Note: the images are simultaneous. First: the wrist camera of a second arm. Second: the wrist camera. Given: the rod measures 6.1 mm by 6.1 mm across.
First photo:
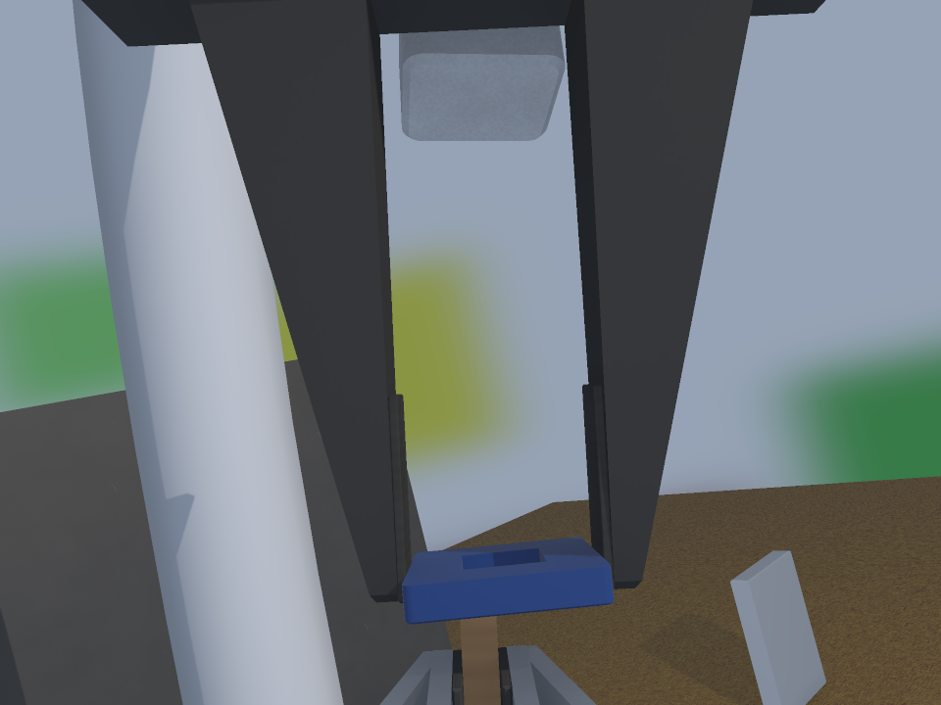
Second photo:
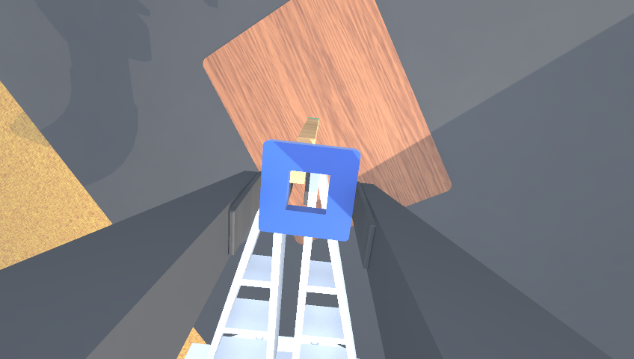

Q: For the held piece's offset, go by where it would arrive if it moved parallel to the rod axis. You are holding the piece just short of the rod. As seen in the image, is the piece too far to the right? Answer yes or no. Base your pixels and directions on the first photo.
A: Yes
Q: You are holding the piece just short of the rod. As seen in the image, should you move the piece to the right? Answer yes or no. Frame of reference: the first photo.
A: No
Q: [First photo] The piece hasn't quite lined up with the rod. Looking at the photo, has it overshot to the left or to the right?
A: It has overshot to the right.
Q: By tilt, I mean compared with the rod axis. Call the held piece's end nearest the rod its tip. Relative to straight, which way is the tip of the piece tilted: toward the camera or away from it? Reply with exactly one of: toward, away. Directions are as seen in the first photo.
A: toward
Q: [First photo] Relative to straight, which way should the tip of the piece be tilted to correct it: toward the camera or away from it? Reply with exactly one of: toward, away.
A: away
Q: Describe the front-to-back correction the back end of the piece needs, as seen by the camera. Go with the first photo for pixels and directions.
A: Leaning toward the camera
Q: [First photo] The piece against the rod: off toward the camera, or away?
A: toward the camera
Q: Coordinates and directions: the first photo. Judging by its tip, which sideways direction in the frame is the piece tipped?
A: Right
